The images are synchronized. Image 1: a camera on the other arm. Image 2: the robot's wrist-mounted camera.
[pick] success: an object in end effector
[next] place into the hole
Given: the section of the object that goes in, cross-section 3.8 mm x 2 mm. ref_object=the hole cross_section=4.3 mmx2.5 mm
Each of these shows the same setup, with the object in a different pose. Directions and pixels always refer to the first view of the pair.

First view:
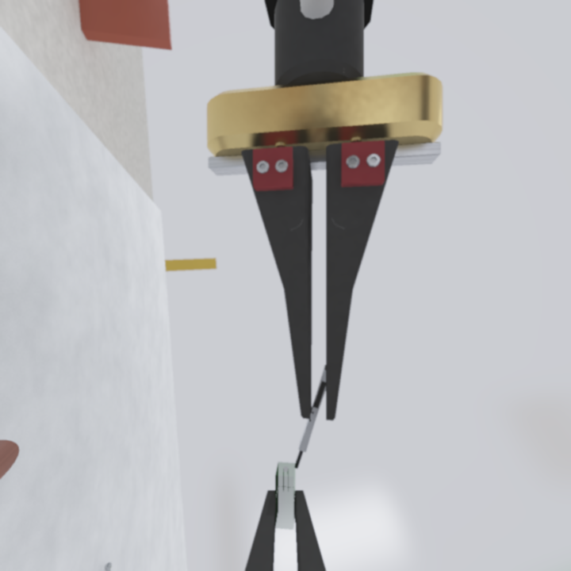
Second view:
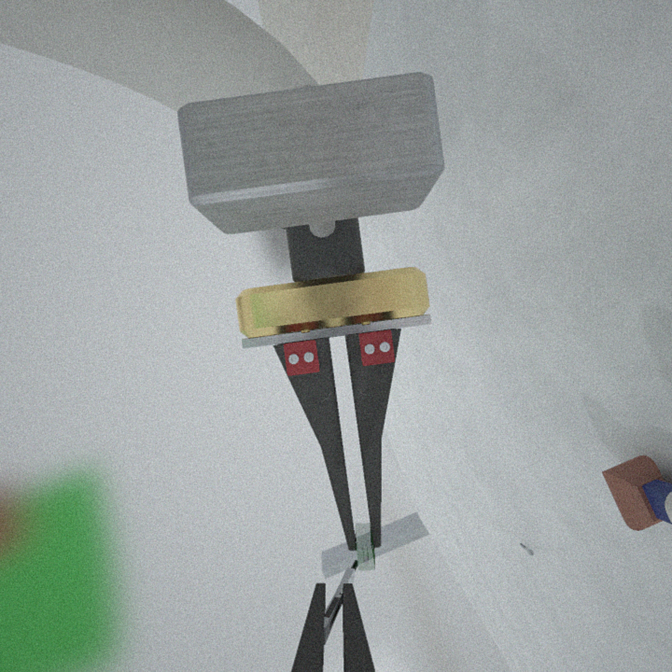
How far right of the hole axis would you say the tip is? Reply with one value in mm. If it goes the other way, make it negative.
+5.7
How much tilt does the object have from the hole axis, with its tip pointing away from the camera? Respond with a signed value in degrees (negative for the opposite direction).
+11
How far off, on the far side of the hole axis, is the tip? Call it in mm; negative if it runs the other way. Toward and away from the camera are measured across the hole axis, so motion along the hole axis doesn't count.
+0.2
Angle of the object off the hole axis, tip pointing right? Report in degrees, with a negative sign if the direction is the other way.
-16
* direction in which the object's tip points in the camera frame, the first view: [-0.26, 0.94, 0.20]

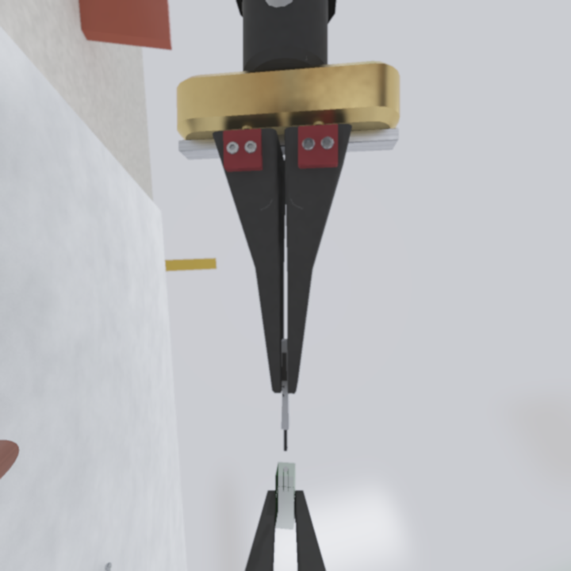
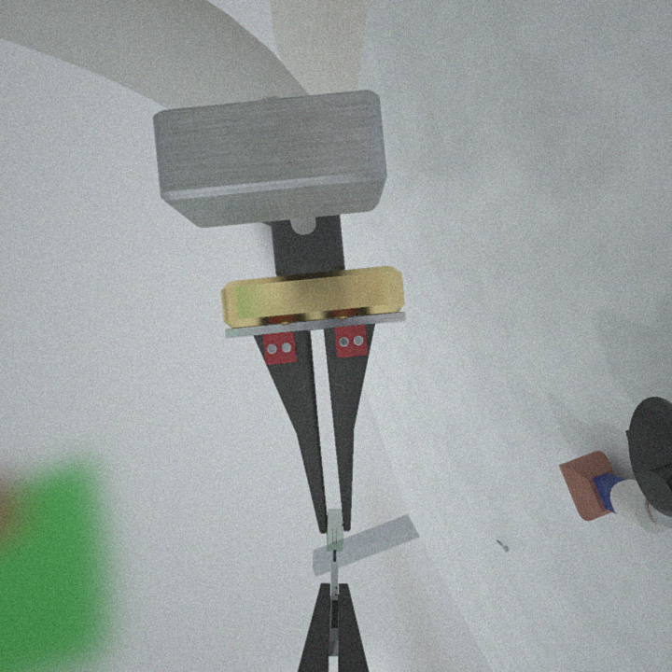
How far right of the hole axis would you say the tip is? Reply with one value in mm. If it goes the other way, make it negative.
0.0
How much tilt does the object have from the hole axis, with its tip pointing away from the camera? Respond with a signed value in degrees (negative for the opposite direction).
0
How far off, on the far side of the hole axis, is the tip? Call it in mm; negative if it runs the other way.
0.0
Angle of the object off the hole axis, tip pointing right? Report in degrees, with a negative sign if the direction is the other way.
0
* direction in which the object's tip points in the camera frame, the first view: [0.00, 1.00, 0.02]
